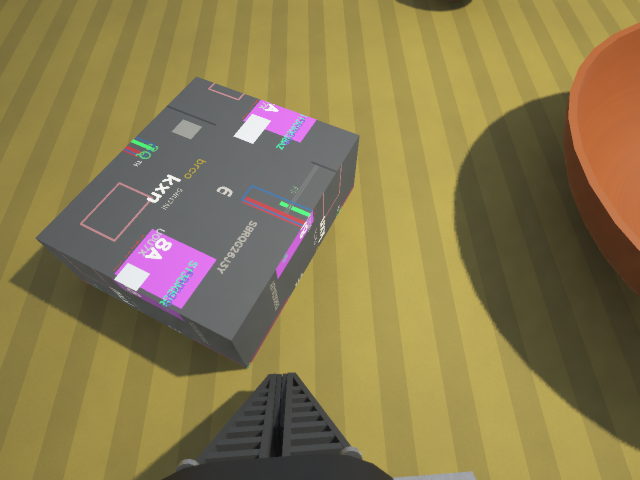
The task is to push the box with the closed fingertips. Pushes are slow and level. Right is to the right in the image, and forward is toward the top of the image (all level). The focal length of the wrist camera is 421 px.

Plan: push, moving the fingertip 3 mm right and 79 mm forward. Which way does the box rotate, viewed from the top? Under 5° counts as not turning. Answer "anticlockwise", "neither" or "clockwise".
anticlockwise

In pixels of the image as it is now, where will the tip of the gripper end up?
(299, 199)

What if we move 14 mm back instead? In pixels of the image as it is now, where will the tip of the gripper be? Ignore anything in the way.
(281, 434)

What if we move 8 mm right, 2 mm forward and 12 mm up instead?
(305, 375)

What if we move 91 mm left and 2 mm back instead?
(11, 395)
